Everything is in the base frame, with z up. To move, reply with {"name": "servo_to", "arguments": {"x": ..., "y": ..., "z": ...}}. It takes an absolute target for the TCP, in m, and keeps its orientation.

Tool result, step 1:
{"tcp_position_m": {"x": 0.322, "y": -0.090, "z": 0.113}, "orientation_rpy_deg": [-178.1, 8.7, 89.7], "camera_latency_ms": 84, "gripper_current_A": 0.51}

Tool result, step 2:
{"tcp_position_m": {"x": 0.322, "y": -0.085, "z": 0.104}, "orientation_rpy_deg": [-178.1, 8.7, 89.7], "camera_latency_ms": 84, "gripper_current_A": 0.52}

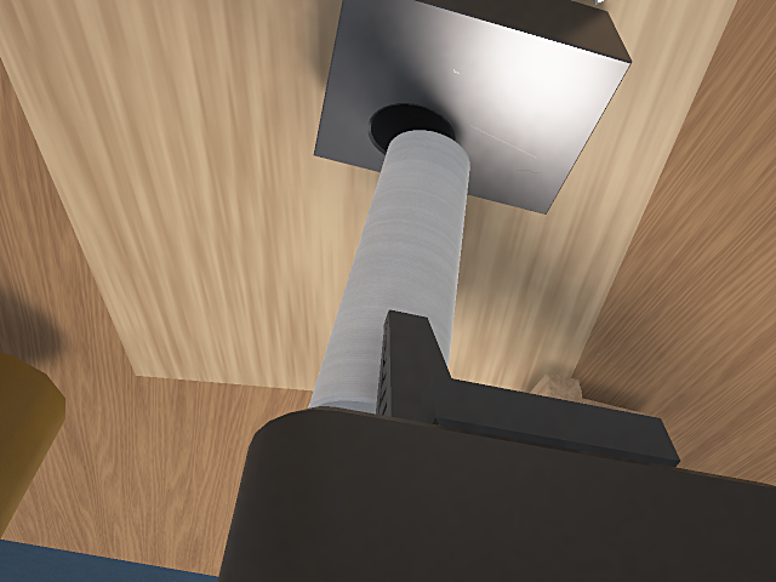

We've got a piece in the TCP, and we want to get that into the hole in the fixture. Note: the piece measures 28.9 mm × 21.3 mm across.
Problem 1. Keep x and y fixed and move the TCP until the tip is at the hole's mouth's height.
{"name": "servo_to", "arguments": {"x": 0.322, "y": -0.085, "z": 0.094}}
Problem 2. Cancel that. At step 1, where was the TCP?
{"x": 0.322, "y": -0.090, "z": 0.113}
